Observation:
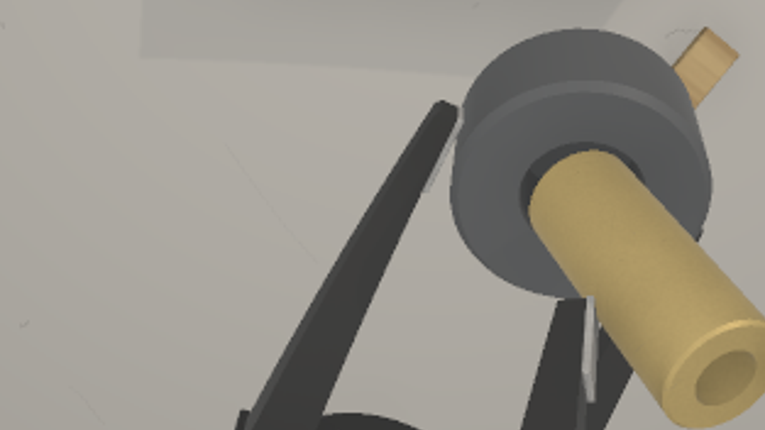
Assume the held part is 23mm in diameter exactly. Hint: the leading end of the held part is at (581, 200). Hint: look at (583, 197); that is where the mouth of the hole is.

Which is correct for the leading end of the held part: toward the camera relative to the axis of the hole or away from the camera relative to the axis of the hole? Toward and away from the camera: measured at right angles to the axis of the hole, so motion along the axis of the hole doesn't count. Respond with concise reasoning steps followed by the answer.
Tip at (581, 200), hole at (583, 197)
Gap along the axis ≈ 5.5 mm
Pushed straight in, it lands at (580, 185)
Its miss has a component of 11.5 px toward the camera
Scale that way ≈ 3.95 px/mm
Offset = 11.5 / 3.95 = 2.9 mm
So: toward
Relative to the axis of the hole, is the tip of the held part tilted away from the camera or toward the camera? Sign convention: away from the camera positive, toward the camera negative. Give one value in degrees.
0
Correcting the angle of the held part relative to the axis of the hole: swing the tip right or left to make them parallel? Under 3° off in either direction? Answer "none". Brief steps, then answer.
Tip at (581, 200)
50 mm back along its center line: (701, 347)
If it were straight, that would be at (595, 369)
The difference has a component of 107.6 px right
At about 5.98 px/mm, that's 107.6 / 5.98 = 18.0 mm
Its back end leans asin(18.0 / 50) = 21° that way, so its tip points left
So: right
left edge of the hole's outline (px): (519, 202)
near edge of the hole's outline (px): (578, 142)
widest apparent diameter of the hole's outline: 128 px
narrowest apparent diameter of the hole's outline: 106 px
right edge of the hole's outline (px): (647, 192)
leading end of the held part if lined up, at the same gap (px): (584, 211)
